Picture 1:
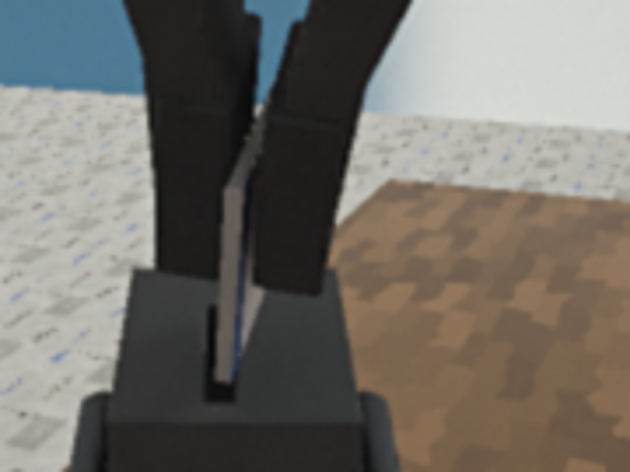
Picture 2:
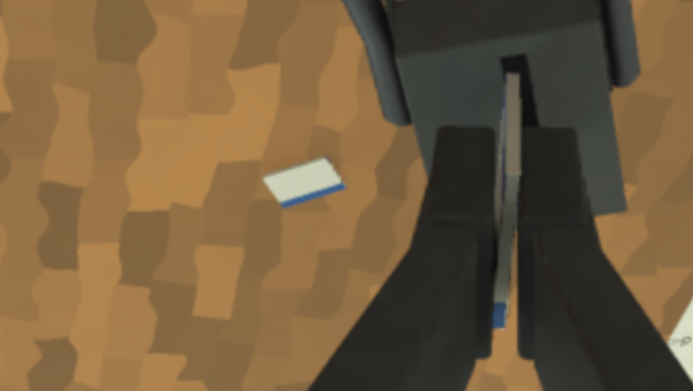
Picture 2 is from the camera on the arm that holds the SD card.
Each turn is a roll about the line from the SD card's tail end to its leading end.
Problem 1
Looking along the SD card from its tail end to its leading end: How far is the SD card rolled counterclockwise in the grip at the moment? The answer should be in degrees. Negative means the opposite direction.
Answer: -4.4
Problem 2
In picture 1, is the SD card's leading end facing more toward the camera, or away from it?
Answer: away
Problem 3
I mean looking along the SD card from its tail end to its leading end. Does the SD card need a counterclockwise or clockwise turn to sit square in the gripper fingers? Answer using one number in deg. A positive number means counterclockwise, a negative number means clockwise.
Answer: 4.4
